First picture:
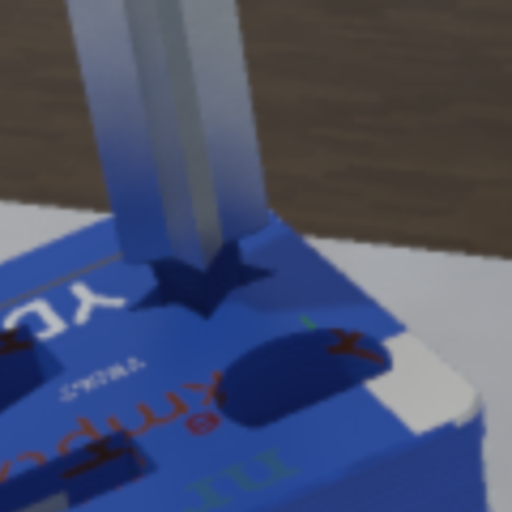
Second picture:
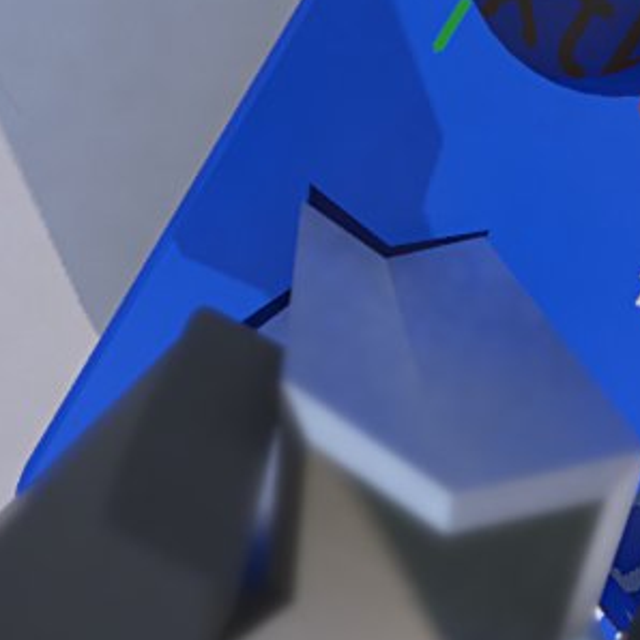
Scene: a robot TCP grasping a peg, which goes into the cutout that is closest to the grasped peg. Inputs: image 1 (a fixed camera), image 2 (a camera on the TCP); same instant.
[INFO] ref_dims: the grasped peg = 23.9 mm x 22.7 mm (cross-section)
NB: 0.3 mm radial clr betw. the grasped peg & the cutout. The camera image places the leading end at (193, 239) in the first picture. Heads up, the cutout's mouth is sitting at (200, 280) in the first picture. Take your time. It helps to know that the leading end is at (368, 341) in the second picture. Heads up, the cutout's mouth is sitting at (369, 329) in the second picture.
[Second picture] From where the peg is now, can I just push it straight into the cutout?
Not yet. Turn the peg 3° clockwise, as seen from its rear end. Then slide it straight in.
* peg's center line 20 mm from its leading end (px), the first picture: (171, 121)
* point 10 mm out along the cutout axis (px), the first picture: (189, 223)
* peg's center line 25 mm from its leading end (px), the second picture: (376, 395)
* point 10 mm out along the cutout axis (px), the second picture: (369, 350)
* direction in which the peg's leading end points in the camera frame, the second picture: [-0.05, -0.29, 0.96]
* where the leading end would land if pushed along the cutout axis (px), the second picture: (368, 326)
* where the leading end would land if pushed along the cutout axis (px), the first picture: (201, 280)
